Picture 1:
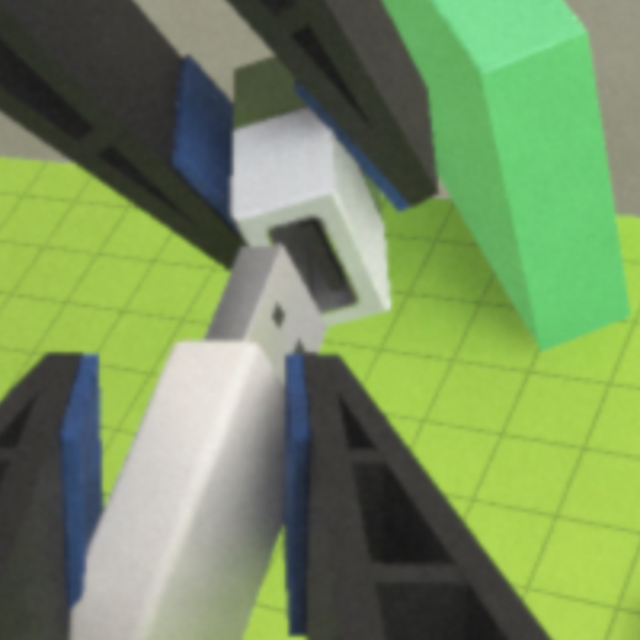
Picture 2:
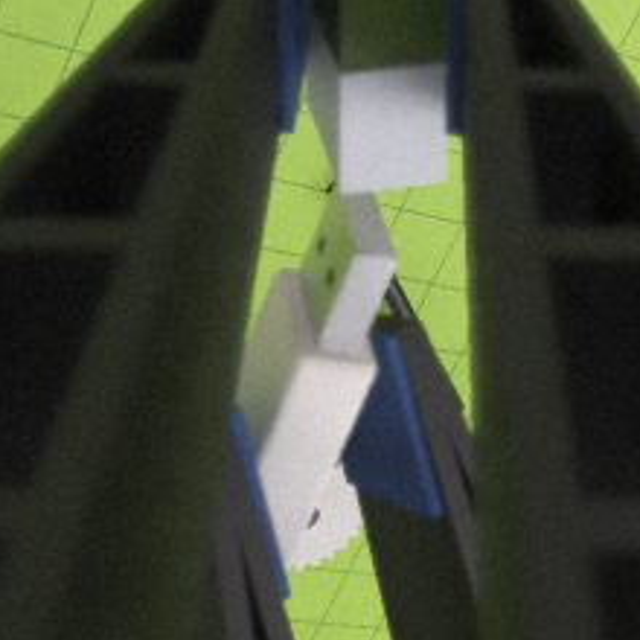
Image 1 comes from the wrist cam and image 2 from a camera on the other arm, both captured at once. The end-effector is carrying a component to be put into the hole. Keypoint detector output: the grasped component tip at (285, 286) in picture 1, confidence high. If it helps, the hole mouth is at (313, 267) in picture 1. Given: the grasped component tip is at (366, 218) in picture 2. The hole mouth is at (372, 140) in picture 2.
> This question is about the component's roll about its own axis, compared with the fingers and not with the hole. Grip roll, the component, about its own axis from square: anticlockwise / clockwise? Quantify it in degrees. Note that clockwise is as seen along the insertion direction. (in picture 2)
anticlockwise, 24°

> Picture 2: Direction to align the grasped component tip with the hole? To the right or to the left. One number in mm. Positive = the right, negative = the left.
+0.5

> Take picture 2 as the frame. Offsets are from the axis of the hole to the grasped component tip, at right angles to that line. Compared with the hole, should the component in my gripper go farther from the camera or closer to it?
It should go farther from the camera.

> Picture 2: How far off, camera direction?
4.5 mm too close to the camera.

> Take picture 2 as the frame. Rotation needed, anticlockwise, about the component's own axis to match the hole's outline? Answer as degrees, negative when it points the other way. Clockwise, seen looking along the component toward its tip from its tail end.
-1

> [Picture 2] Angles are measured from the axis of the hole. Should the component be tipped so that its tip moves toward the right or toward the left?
Its tip should move toward the left.

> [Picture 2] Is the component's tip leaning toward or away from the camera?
It's leaning away from the camera.

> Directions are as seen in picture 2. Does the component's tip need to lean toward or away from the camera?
It needs to lean toward the camera.
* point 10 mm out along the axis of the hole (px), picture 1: (316, 341)
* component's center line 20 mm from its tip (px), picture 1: (218, 461)
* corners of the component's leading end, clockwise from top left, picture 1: (240, 244), (283, 243), (329, 326), (287, 326)
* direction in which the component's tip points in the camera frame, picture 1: [0.33, -0.81, 0.49]
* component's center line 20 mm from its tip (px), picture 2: (299, 376)
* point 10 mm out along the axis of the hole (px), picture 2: (371, 224)
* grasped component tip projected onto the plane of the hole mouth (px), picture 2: (366, 165)
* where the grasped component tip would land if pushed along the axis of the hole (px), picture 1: (284, 241)
